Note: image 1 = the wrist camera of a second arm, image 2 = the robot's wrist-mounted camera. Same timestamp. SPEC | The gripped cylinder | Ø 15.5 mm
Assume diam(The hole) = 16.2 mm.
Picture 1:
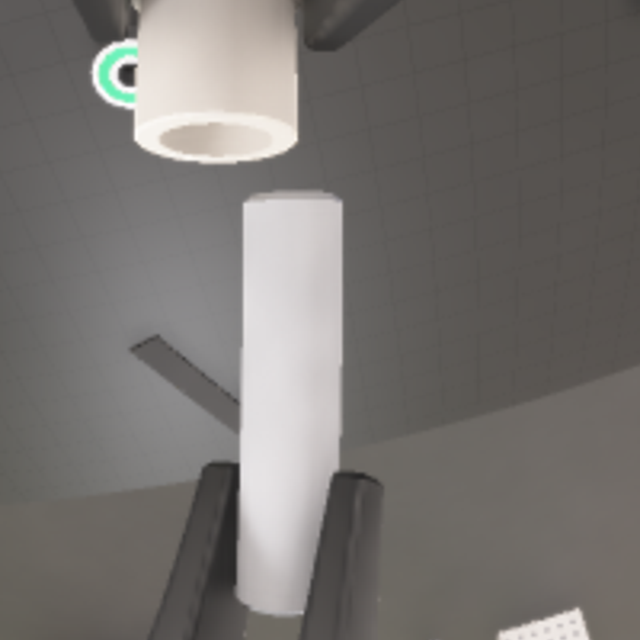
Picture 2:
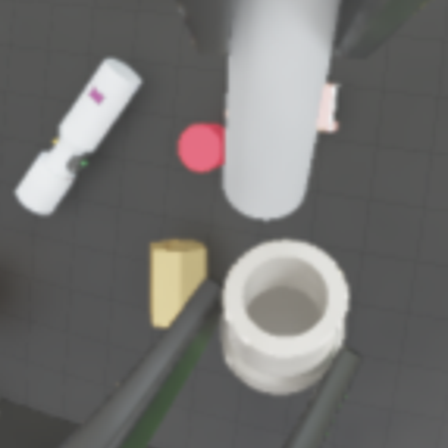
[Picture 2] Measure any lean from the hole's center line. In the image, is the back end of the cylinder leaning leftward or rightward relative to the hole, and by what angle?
Rightward, 2°
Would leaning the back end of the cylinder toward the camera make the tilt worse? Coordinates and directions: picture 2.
No
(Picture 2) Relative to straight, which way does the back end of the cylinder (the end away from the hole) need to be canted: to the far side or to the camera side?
Camera side
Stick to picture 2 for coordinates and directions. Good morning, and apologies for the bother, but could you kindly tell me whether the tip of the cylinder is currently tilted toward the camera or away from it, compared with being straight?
Toward
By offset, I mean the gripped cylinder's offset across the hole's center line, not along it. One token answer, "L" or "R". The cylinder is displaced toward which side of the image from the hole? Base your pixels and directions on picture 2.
L
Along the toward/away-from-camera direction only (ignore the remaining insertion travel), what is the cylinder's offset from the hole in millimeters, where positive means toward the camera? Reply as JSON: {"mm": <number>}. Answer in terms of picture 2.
{"mm": -20.5}
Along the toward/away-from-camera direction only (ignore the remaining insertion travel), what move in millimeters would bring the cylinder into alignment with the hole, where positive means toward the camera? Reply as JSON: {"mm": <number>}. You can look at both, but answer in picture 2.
{"mm": 20.5}
